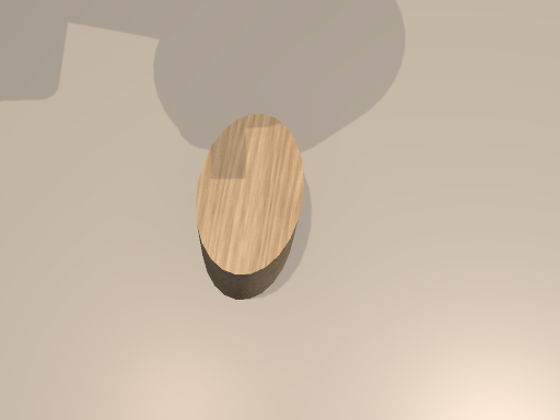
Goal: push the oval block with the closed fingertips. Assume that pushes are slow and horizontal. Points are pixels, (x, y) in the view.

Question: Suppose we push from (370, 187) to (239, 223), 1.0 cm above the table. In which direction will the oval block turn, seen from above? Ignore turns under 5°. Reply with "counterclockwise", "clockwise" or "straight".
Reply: straight
